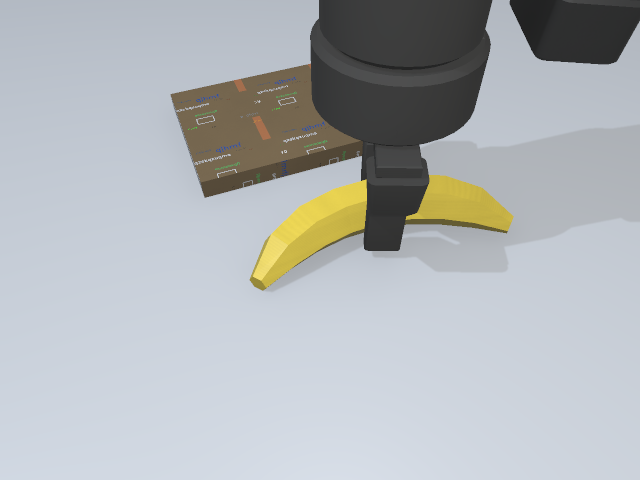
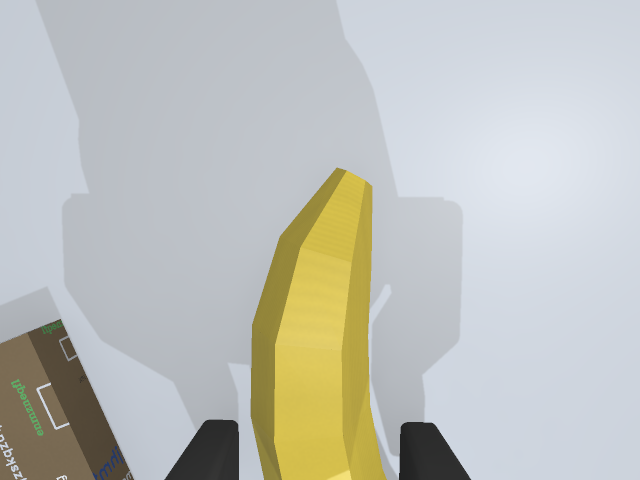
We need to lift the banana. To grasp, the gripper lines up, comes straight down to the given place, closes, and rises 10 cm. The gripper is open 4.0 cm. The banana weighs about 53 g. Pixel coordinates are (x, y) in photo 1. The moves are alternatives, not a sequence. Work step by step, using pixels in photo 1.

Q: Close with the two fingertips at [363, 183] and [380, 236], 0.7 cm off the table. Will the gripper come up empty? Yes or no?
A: Way in: clear.
The fingers overlap it by 1.7 cm from their tips.
Width at the pads: 2.9 cm
Once gripped, the pads press on it about 5° from head-on.
Weight: about 53 g
Center of mass: [376, 214], 0.6 cm horizontally from the middle of where it's gripped
The pads can hold that.
Answer: No

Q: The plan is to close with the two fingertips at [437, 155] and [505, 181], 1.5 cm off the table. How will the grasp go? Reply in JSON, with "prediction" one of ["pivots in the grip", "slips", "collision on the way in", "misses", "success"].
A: Way in: clear.
Between the pads: nothing. They close 0.5 cm to the side of it.
Answer: {"prediction": "misses"}

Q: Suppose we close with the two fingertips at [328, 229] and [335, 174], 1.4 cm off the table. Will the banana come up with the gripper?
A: Way in: a finger hits the banana at [329, 216].
Answer: No.
